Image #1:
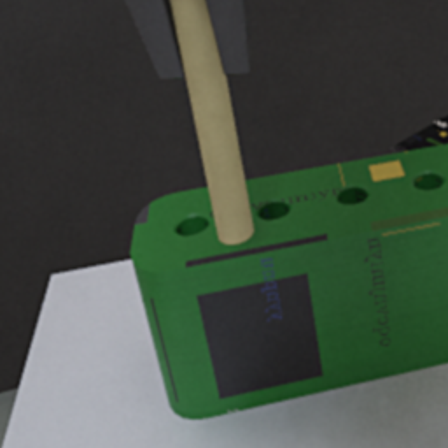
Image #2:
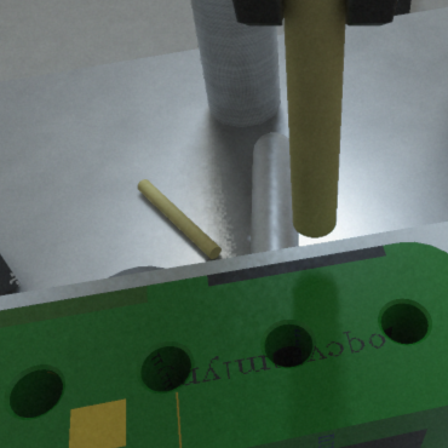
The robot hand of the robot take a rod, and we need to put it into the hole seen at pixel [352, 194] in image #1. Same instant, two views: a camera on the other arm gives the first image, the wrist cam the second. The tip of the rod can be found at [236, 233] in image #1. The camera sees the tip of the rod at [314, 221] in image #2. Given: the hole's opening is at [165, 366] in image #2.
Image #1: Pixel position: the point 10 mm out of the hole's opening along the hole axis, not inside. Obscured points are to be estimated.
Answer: [348, 164]

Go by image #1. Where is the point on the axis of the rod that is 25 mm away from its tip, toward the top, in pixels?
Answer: [219, 146]

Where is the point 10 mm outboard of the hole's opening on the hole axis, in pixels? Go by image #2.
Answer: [153, 338]

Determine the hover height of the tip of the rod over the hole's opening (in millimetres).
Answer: 8.8

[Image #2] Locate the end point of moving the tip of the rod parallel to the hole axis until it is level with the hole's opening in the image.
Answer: [314, 249]

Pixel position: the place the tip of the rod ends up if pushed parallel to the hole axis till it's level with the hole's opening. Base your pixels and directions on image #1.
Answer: [241, 261]

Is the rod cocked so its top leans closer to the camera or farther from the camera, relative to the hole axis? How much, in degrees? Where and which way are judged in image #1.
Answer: 0°

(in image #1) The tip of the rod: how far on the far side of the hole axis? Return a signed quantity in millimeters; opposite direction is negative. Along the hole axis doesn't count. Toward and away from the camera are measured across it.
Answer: -20.2

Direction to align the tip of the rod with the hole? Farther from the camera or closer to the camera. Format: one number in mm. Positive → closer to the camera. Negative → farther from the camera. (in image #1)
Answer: -20.2

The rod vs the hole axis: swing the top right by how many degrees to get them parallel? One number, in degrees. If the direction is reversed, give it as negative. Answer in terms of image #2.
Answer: 0
